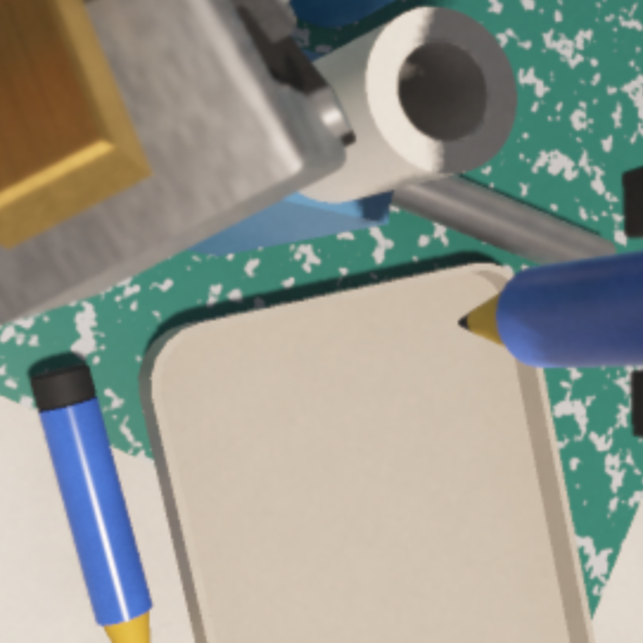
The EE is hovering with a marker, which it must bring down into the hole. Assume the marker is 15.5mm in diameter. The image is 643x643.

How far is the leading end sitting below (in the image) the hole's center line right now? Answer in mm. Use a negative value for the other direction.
39.6

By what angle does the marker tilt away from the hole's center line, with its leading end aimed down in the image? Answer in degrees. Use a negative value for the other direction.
2

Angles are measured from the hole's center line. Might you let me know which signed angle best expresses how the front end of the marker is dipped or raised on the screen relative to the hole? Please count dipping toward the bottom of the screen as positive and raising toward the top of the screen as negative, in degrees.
+2°

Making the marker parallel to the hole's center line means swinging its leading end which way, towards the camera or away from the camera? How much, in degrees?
towards, 1°
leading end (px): (461, 322)
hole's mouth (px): (444, 90)
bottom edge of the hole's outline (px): (454, 140)
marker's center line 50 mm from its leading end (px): (622, 310)
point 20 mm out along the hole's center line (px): (500, 69)
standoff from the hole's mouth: 1.7 mm
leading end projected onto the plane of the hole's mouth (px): (457, 322)
